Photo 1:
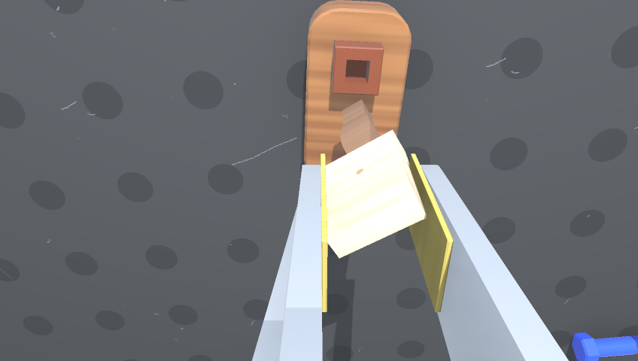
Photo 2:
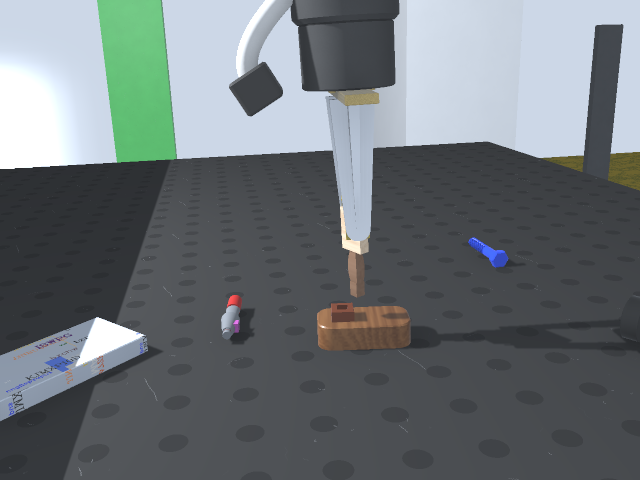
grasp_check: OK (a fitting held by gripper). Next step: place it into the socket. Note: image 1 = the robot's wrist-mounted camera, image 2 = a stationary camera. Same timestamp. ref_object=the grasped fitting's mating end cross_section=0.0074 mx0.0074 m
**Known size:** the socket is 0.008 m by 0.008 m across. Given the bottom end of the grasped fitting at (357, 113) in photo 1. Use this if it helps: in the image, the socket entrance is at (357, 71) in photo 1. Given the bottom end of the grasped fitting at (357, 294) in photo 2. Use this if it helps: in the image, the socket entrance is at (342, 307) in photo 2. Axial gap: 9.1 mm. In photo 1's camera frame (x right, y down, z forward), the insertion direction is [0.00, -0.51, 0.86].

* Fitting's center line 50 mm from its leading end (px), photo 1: (368, 186)
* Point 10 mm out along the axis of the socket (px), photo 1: (359, 81)
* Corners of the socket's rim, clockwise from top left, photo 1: (346, 59), (370, 60), (367, 83), (344, 82)
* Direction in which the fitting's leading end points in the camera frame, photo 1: [0.03, -0.48, 0.88]
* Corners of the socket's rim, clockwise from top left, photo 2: (336, 305), (347, 304), (348, 309), (337, 309)
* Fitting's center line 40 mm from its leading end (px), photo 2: (355, 243)
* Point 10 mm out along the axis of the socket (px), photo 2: (342, 294)
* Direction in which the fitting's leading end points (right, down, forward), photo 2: [0.06, 0.95, 0.31]
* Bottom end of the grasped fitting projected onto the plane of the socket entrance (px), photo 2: (357, 306)
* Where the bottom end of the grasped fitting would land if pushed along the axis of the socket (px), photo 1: (355, 103)
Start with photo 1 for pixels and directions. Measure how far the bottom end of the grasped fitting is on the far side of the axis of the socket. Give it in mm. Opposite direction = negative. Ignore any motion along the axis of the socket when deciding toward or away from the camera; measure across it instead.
11.1
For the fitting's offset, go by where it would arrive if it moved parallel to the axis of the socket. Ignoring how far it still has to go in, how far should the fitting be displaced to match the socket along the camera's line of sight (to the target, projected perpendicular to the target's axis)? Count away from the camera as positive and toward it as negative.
-11.1 mm
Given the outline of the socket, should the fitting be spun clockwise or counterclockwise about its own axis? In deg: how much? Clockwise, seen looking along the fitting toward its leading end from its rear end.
Clockwise, 34 degrees
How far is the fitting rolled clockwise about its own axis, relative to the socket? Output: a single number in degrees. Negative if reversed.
-34
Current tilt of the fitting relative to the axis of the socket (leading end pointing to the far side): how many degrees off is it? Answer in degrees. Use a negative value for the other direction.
2
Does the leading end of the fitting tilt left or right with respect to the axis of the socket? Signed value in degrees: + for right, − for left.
1
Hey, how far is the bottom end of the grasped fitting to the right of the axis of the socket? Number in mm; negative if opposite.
-3.0
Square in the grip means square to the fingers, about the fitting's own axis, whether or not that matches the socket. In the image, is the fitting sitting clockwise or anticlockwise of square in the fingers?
anticlockwise
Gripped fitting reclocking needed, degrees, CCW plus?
-32°
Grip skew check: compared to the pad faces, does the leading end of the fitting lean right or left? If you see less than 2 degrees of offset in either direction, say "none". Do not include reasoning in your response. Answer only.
none
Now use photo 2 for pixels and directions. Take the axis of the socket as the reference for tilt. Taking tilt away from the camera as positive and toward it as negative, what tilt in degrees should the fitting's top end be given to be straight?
+2°
